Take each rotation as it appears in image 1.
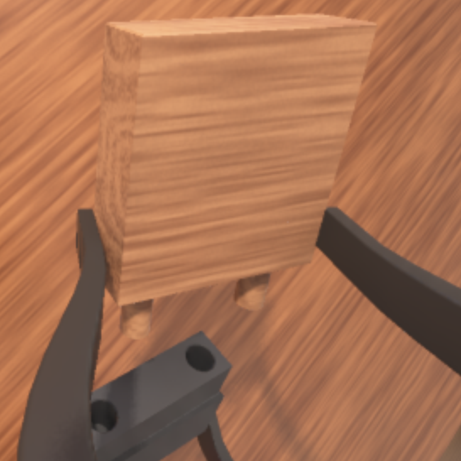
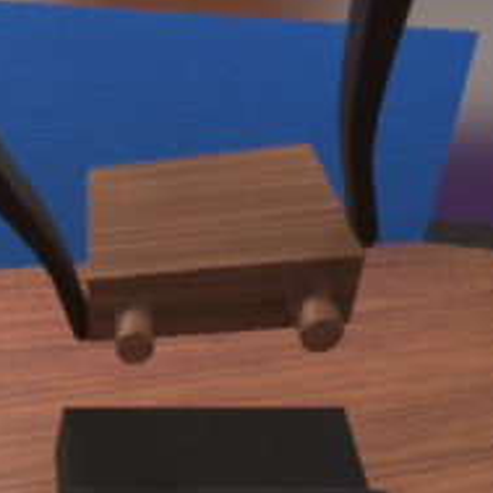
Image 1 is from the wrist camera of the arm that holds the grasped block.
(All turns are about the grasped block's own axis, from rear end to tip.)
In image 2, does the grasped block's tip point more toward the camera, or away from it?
Toward
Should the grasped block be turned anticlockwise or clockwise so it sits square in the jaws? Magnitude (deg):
Clockwise, 16°
